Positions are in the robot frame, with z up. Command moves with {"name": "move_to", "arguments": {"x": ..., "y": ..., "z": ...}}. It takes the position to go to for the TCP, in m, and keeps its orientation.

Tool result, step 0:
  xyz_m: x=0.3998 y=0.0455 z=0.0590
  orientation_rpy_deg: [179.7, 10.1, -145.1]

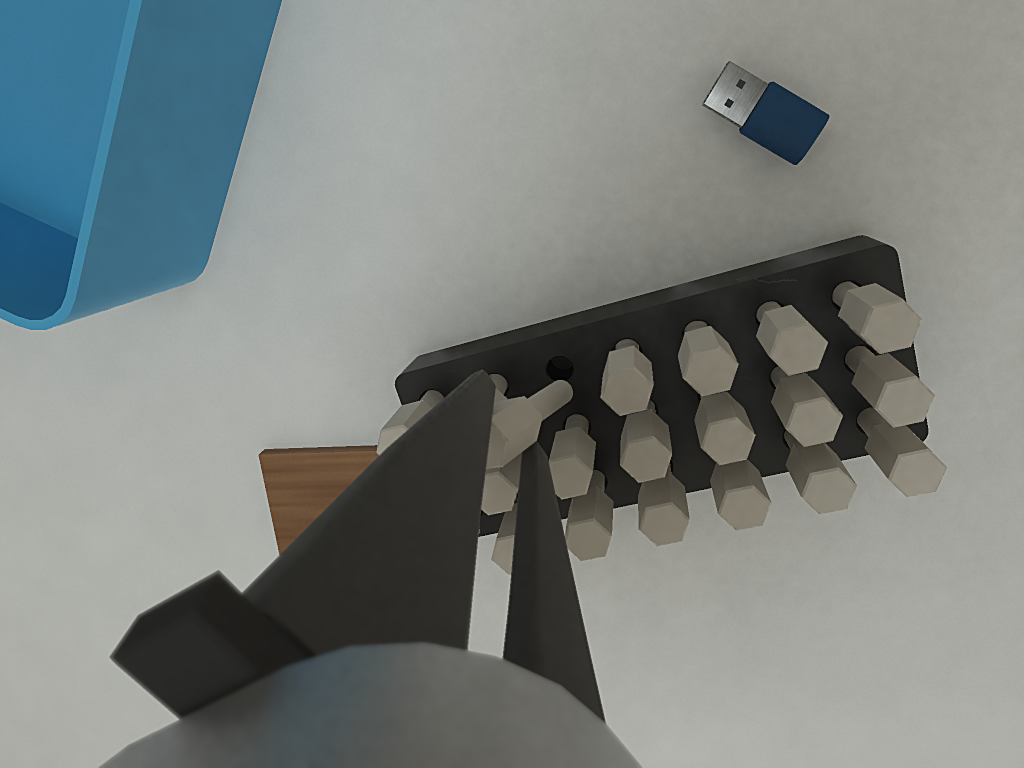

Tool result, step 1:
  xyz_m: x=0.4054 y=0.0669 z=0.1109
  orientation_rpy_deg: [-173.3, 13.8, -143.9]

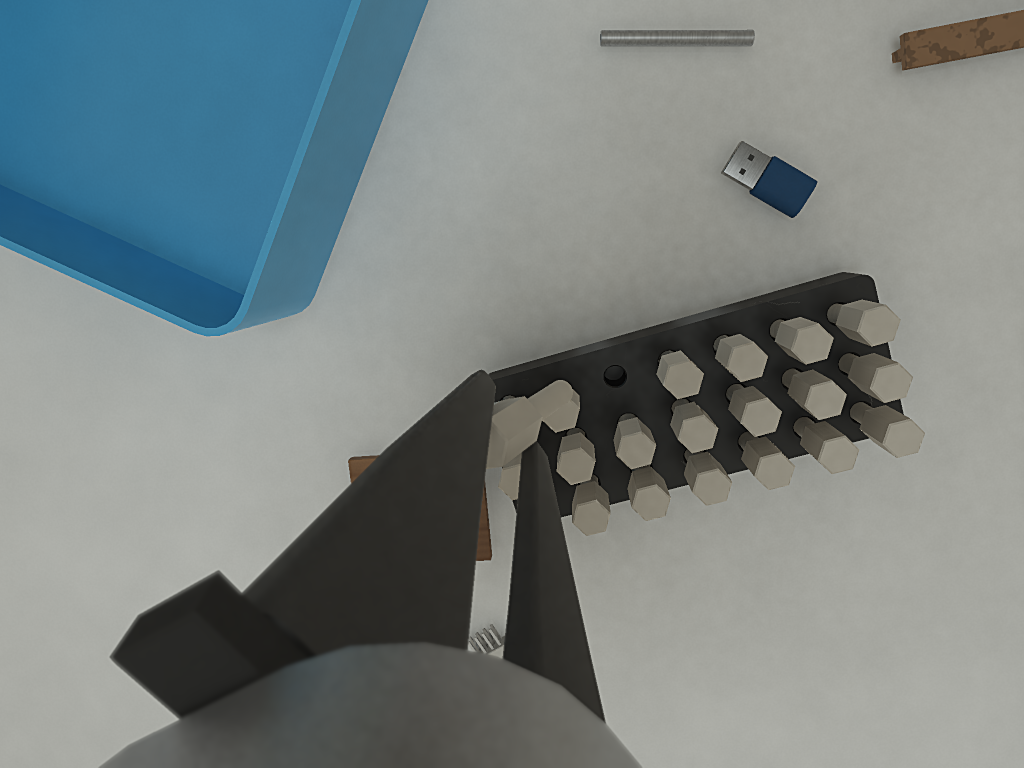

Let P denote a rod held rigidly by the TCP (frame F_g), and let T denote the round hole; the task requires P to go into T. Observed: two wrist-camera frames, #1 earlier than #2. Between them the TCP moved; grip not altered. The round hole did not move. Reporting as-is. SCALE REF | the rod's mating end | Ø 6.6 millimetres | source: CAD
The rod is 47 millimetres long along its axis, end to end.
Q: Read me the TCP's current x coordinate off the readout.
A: 0.4054
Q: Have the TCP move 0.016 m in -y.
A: {"name": "move_to", "arguments": {"x": 0.4054, "y": 0.0509, "z": 0.1109}}
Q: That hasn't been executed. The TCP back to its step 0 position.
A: {"name": "move_to", "arguments": {"x": 0.3998, "y": 0.0455, "z": 0.0590}}
